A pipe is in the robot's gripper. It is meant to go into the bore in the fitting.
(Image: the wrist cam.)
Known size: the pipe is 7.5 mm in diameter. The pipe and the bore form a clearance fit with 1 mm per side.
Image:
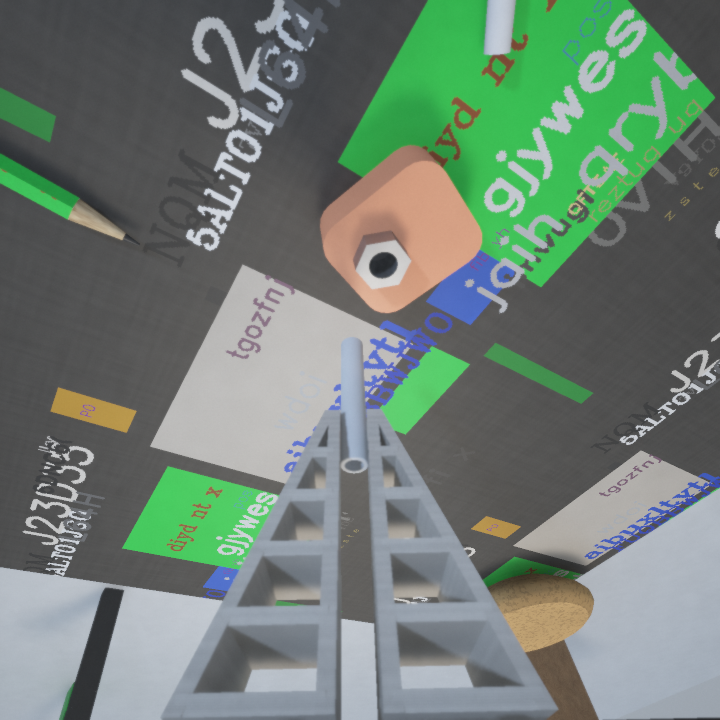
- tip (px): (351, 345)
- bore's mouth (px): (383, 265)
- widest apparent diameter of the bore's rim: 30 px
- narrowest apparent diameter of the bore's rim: 26 px
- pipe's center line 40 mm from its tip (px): (353, 437)
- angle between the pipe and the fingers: 0 deg
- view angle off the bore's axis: 29 deg
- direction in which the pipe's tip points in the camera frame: [-0.01, -0.68, 0.73]
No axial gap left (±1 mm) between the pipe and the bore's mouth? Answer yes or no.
no
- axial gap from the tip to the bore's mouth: 6.5 mm
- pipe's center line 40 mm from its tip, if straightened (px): (368, 430)
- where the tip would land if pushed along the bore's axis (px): (349, 334)
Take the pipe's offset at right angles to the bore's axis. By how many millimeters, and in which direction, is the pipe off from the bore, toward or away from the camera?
22.7 mm away from the camera
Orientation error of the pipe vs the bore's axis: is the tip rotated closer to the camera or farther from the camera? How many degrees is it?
closer, 3 deg
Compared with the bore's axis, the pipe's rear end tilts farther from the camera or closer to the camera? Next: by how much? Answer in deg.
farther, 3 deg
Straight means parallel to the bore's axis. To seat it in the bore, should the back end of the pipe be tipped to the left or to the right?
right
